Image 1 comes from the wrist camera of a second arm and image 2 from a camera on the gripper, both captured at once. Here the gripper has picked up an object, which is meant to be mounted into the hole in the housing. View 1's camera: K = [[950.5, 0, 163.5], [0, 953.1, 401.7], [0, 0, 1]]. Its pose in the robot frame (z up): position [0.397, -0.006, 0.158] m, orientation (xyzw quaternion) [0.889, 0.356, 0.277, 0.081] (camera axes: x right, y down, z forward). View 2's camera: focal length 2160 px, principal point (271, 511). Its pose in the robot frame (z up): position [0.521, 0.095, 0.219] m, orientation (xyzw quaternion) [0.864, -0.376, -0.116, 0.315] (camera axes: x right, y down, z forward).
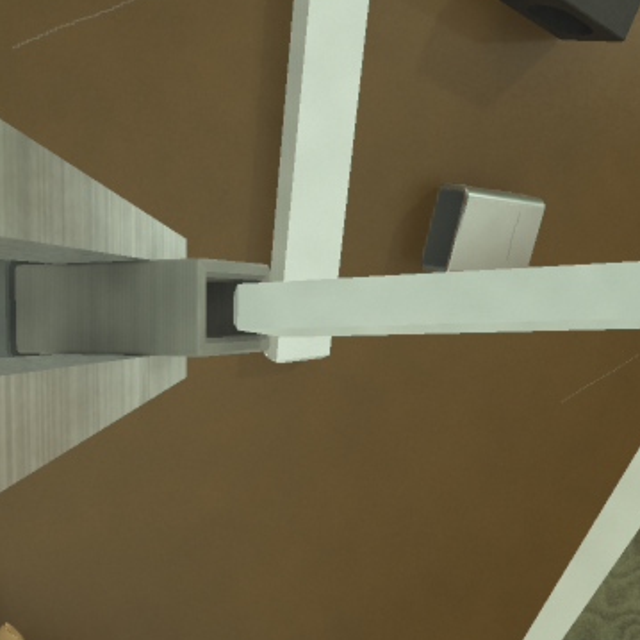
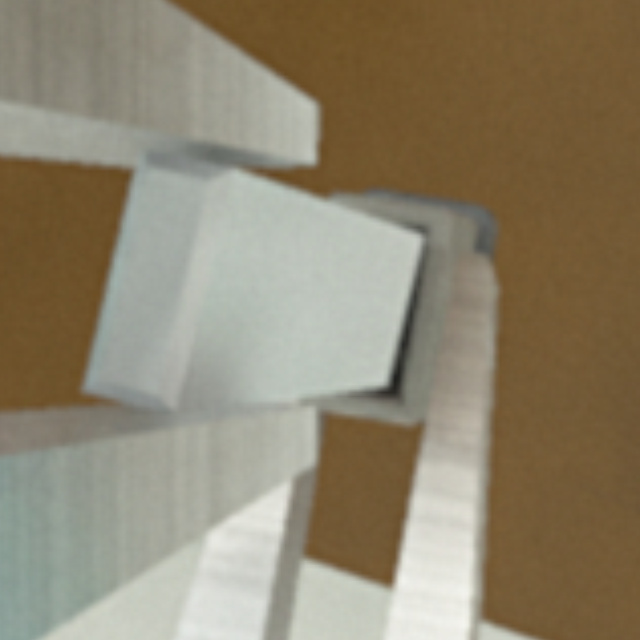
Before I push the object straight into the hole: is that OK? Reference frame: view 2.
Not yet. Twist the object 5° counterclockwise, as seen from its tail end. Then push it straight in.

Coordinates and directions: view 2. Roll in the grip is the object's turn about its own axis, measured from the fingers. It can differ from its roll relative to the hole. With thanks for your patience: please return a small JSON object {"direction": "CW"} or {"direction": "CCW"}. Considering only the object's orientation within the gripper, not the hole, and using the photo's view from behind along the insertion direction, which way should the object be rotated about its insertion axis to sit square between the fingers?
{"direction": "CCW"}

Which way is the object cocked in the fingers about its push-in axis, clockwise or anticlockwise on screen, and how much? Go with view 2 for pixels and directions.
clockwise, 14°
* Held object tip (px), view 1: (254, 312)
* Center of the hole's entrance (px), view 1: (238, 307)
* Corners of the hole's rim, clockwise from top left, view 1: (208, 276), (264, 280), (264, 335), (208, 338)
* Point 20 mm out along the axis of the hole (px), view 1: (407, 306)
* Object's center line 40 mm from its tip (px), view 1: (637, 297)
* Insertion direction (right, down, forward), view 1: [-0.86, -0.04, 0.51]
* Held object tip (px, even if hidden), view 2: (377, 304)
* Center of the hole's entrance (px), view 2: (373, 308)
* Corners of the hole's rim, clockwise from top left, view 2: (348, 217), (426, 229), (398, 399), (321, 386)
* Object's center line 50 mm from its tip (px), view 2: (253, 291)
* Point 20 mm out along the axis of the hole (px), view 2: (340, 310)
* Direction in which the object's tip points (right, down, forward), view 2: [0.20, -0.08, 0.98]
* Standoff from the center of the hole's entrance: 1.9 mm
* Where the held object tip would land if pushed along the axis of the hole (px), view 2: (380, 304)
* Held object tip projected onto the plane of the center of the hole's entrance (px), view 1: (240, 312)

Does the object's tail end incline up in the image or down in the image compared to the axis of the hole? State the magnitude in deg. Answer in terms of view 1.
Up, 2°

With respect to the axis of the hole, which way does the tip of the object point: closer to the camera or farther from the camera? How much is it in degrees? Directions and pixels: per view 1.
Closer, 1°
